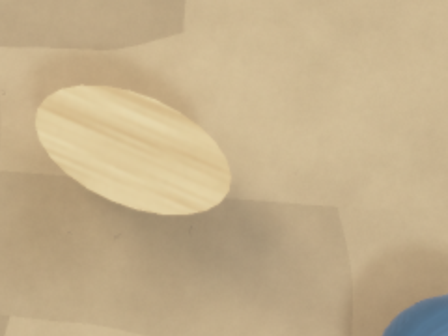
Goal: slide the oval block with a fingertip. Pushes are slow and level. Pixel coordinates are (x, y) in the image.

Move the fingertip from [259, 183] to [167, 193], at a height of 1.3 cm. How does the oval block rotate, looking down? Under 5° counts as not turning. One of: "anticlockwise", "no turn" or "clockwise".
clockwise
